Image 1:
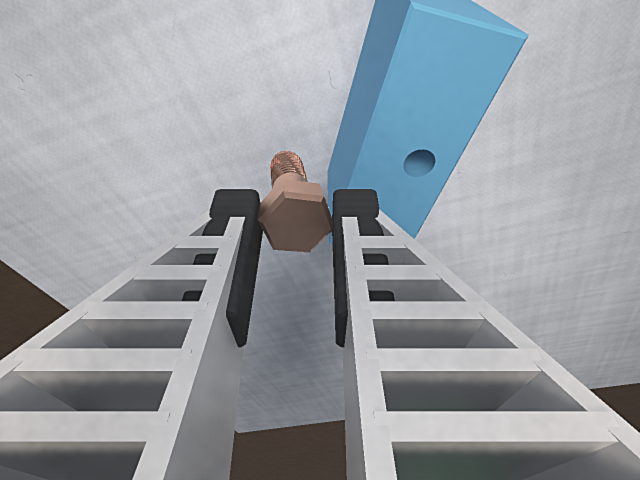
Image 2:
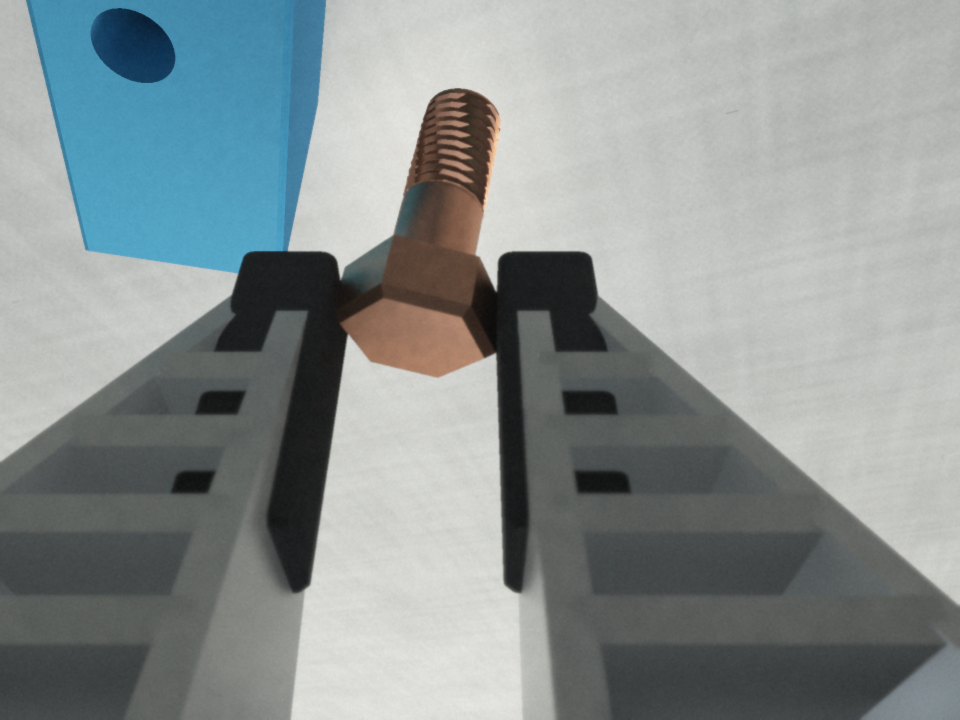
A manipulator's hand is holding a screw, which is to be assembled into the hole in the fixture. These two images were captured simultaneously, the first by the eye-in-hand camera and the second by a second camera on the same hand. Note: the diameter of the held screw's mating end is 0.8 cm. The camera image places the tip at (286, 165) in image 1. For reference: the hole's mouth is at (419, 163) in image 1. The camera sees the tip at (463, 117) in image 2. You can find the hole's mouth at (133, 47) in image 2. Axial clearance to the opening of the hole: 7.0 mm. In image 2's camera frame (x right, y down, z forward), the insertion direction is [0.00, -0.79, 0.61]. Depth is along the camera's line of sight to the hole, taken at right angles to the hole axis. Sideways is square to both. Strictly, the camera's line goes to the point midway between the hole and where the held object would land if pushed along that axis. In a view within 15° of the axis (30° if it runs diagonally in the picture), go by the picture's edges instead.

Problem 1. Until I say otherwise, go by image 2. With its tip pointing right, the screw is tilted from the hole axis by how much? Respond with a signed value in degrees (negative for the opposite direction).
5

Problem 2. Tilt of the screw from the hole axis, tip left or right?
Right

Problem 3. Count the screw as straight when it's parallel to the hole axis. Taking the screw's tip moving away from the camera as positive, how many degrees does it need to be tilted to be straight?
10°

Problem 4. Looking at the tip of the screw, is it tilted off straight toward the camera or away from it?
Toward

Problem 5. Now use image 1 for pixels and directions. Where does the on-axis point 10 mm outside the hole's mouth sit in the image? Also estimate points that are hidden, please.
(427, 185)

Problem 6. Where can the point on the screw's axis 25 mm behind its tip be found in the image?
(296, 220)

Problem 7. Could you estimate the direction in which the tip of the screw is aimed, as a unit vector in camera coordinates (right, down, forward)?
[-0.15, -0.57, 0.81]

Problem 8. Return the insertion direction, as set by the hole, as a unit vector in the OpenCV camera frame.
[0.00, -0.68, 0.73]

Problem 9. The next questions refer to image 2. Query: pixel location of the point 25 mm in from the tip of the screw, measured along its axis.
(417, 320)

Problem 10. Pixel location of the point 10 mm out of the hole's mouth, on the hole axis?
(105, 103)

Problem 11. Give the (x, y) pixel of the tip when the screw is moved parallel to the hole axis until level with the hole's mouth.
(463, 78)

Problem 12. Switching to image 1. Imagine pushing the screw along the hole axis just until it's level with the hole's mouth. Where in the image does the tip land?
(288, 151)
